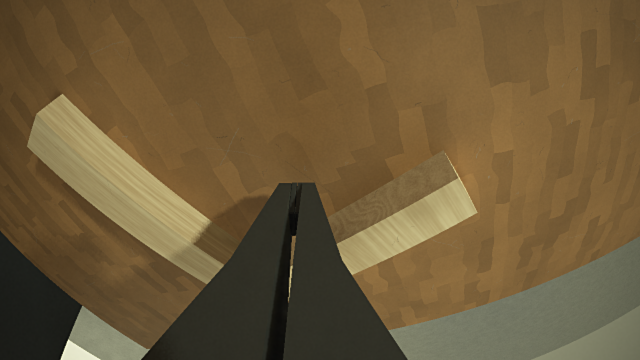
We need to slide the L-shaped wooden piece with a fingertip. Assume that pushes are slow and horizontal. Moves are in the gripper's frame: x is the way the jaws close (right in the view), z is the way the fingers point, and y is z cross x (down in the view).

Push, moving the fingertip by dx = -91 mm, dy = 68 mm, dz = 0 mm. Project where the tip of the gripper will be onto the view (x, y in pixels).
(157, 277)

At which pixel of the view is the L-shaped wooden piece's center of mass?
(237, 230)

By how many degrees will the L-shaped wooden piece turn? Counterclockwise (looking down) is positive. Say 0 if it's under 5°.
0

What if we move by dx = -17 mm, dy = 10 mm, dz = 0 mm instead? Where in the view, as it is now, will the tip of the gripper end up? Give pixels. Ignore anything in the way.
(258, 212)
